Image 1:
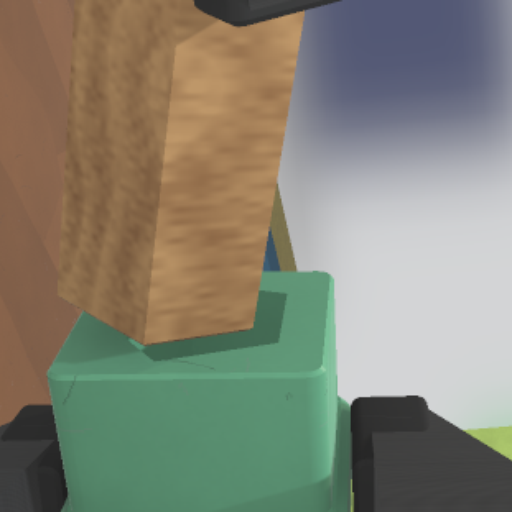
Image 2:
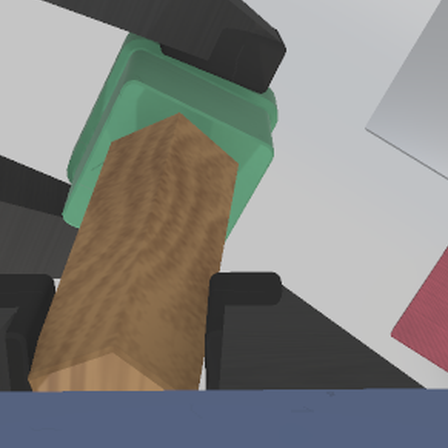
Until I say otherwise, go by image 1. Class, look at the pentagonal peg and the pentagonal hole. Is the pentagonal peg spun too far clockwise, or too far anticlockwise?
anticlockwise
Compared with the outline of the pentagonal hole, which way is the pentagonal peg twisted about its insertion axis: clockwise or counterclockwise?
It's twisted counterclockwise.
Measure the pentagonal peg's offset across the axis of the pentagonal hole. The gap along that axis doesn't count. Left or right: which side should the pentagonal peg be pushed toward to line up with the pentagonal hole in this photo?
right
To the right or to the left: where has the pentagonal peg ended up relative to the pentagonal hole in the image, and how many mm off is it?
To the left, 4 mm
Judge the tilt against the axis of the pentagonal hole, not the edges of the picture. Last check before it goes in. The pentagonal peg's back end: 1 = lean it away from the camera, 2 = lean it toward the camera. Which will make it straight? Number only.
1
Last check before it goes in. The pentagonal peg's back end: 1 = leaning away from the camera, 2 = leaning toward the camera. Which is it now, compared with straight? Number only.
2
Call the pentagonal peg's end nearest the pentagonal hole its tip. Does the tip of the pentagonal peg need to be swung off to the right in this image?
Yes.
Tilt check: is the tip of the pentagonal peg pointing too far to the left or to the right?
left
